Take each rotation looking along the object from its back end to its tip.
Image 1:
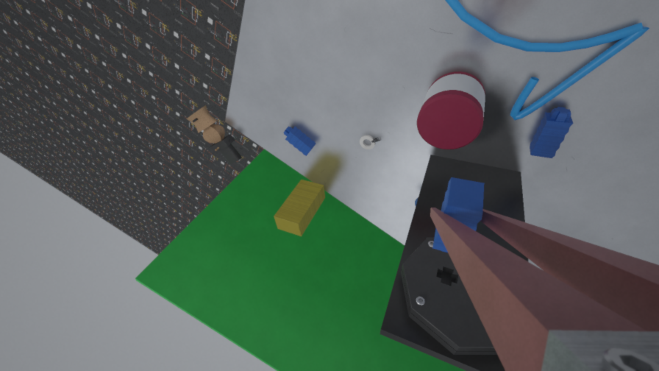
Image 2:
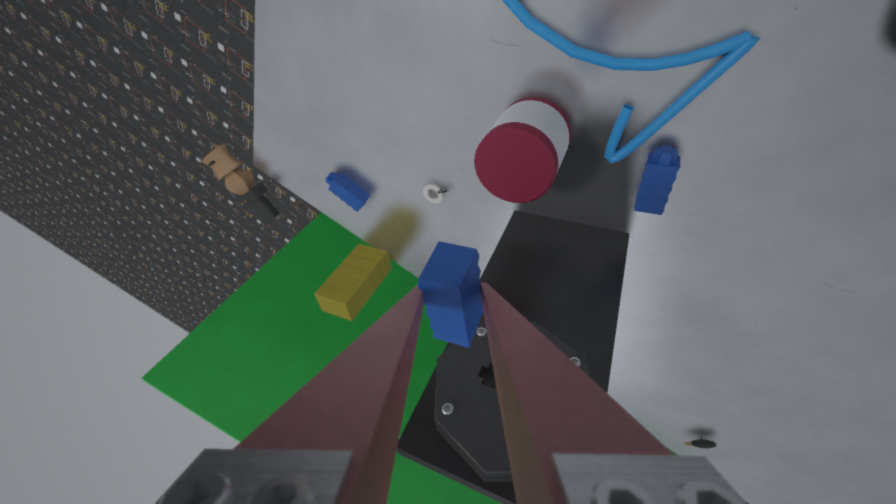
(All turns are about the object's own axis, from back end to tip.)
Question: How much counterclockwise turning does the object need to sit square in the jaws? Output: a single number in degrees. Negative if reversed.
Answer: 21
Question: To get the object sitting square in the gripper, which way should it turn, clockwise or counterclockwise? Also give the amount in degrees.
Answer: counterclockwise, 21 deg
